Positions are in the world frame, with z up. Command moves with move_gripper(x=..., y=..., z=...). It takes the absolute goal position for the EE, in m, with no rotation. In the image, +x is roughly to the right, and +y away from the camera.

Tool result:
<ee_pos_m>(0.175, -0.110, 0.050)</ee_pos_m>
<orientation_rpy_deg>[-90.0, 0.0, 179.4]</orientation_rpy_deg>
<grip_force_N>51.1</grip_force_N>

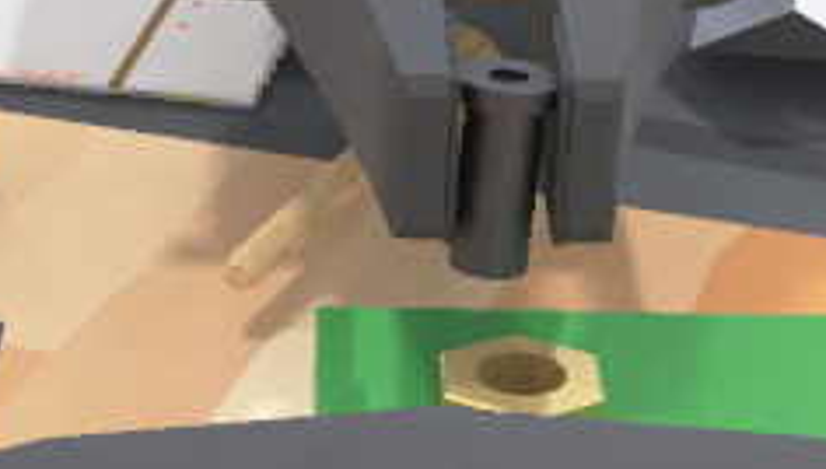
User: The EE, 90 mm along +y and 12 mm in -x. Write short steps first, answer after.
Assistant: Now at (0.175, -0.110, 0.050)
Move by (-0.012, 0.090, 0.000)
x: 0.175 - 0.012 = 0.163
y: -0.110 + 0.090 = -0.020
z: 0.050 + 0.000 = 0.050
=> move_gripper(x=0.163, y=-0.020, z=0.050)

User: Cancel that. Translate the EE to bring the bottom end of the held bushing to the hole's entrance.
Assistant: move_gripper(x=0.179, y=-0.110, z=0.039)

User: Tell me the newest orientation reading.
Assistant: [-90.0, 0.0, 179.4]
